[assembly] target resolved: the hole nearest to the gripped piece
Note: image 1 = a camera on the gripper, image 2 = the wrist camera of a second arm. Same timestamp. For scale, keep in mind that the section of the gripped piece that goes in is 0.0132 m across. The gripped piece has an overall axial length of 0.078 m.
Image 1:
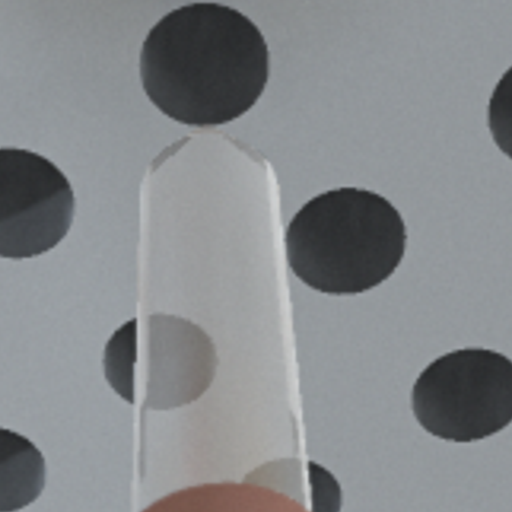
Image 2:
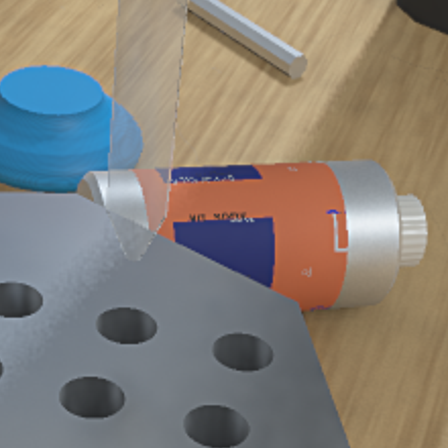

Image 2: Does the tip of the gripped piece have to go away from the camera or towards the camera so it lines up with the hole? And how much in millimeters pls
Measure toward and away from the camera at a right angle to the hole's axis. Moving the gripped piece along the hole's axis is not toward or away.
0 mm

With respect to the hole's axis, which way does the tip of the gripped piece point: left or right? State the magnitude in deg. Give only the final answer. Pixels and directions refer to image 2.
0°
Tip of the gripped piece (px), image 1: (207, 140)
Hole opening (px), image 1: (204, 66)
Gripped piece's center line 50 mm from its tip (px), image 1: (218, 433)
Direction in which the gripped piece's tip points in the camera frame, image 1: [0.00, -0.64, 0.77]
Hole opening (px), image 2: (126, 325)
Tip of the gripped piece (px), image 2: (133, 257)
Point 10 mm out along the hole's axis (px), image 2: (129, 289)
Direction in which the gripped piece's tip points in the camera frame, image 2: [-0.10, 0.71, 0.69]
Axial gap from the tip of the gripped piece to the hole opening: 18 mm
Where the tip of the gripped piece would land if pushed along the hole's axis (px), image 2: (127, 325)
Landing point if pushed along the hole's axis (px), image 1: (204, 63)
